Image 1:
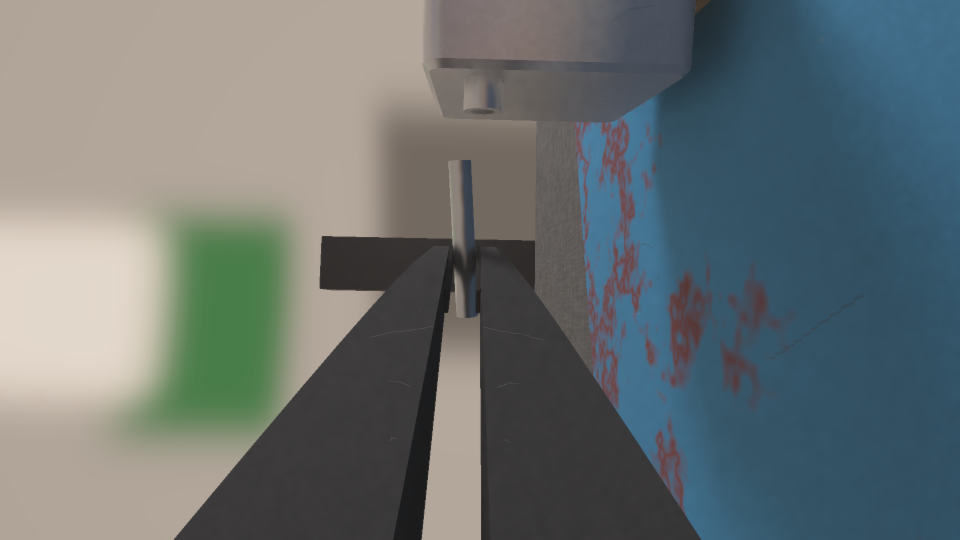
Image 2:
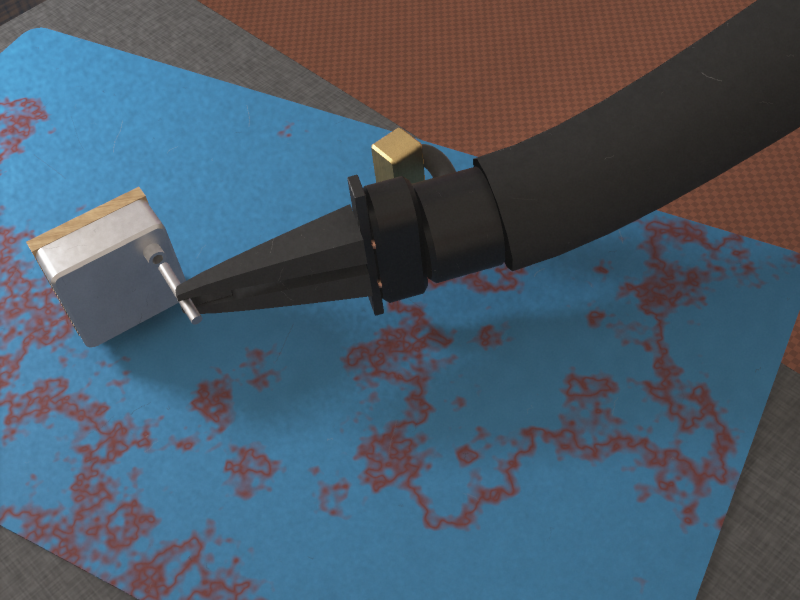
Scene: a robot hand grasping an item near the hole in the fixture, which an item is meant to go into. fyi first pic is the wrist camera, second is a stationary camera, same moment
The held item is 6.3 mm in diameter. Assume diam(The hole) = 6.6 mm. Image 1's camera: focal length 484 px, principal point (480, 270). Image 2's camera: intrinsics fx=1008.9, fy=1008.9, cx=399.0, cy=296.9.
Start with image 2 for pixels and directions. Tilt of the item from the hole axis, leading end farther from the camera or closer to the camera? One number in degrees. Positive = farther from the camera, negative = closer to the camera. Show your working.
Leading end at (163, 266)
30 mm back along its center line: (186, 302)
If it were straight, that would be at (186, 300)
The difference has a component of 2.2 px farther from the camera
At about 1.2 px/mm, that's 2.2 / 1.2 = 1.8 mm
Its rear end leans asin(1.8 / 30) = 3° that way, so its leading end points closer to the camera
=> -3
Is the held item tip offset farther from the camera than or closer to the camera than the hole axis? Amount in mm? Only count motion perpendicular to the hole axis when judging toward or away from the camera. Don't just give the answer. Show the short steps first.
Image 2: leading end at (163, 266), hole at (157, 259)
Image 1: leading end at (459, 160), hole at (483, 111)
Let g be the gap along the axis, d the offset away from image 2's camera, and s the offset to the right in image 2
s ≈ 0.5 mm
In image 2 it looks 5.3 mm out along the axis: 0.72 g + 0.69 d = 5.3
In image 1 it looks -6.2 mm across the axis (right is positive): 0.99 d - 0.13 s = -6.2
Solving: g = 13.3 mm, d = -6.2 mm
=> Closer, 6.2 mm
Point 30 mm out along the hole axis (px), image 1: (480, 222)
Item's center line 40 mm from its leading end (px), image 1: (466, 302)
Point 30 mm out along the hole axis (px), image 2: (180, 291)
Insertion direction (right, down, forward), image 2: [-0.55, -0.62, 0.56]
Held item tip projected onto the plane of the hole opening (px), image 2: (154, 252)
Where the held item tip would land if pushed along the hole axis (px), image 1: (460, 111)
